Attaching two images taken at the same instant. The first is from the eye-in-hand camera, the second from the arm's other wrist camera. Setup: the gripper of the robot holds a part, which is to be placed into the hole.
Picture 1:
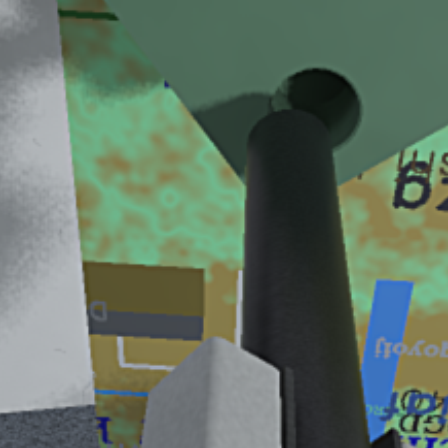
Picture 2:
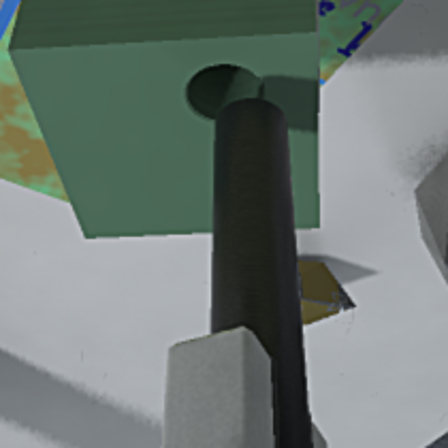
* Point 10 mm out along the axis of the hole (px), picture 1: (316, 136)
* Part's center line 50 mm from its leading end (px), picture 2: (256, 328)
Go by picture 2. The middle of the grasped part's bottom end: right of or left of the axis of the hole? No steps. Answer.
Right
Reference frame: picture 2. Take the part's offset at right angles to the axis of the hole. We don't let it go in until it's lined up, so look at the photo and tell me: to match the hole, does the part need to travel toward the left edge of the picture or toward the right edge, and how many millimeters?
Toward the left edge, 5 mm
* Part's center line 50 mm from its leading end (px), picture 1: (299, 354)
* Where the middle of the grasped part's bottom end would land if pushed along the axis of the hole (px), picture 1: (289, 125)
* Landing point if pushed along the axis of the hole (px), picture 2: (251, 95)
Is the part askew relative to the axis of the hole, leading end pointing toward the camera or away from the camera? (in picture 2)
Away
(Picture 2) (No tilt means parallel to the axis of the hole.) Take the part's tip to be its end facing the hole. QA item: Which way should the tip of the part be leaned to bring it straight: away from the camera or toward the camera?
The tip should be leaned 6° toward the camera.
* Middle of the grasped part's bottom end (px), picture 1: (289, 147)
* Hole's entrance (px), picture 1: (314, 113)
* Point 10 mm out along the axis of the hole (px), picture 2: (224, 130)
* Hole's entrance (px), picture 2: (225, 95)
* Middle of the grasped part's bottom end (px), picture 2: (251, 127)
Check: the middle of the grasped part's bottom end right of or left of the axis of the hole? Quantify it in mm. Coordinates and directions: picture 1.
Left, 5 mm
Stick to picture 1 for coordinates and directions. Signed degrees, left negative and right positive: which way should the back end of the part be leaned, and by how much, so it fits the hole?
-2°
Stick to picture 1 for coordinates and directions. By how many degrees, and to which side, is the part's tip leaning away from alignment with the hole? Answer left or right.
2 degrees, left
